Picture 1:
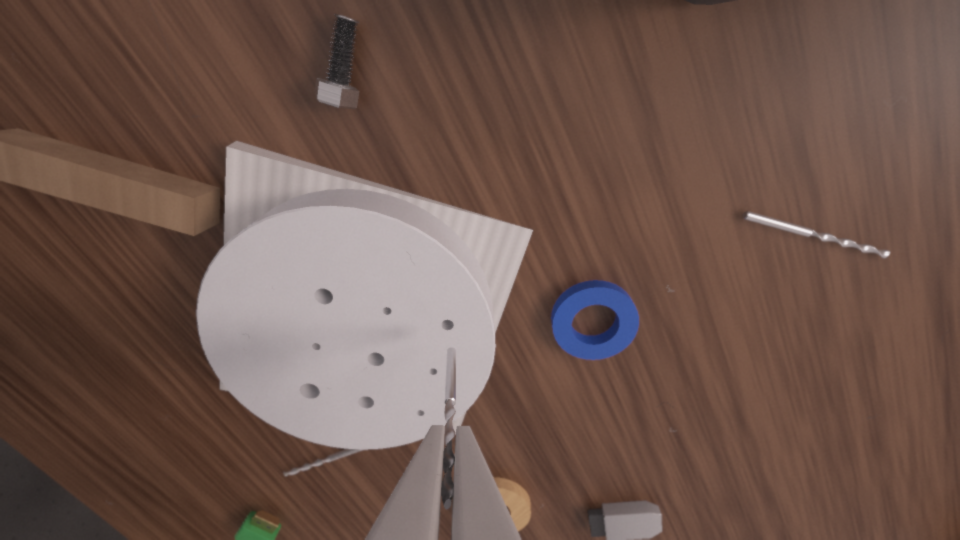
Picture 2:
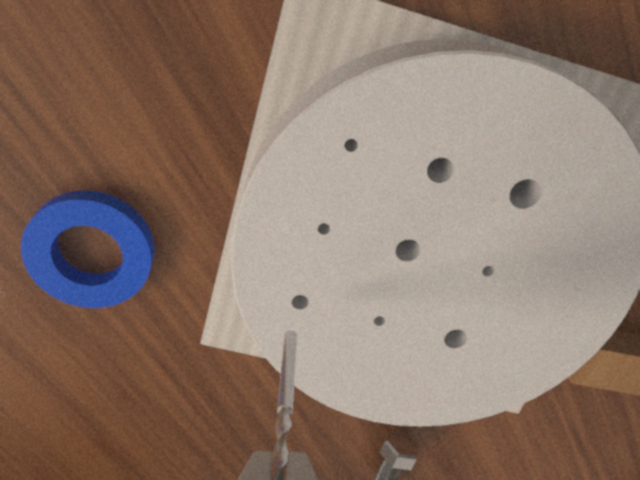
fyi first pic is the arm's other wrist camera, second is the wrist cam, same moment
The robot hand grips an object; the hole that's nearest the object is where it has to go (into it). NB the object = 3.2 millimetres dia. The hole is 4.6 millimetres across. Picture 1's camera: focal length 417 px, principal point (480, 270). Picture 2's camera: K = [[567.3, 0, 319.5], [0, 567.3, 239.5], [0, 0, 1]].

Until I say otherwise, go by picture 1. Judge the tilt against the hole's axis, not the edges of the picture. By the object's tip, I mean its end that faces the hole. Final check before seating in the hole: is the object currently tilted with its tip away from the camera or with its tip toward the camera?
It is tilted with its tip 2° away from the camera.

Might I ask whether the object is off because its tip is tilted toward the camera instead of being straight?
No

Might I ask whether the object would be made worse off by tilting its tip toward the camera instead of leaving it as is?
No

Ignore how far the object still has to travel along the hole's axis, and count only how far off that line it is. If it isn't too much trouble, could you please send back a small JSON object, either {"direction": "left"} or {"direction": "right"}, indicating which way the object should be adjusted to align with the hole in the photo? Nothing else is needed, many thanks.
{"direction": "left"}
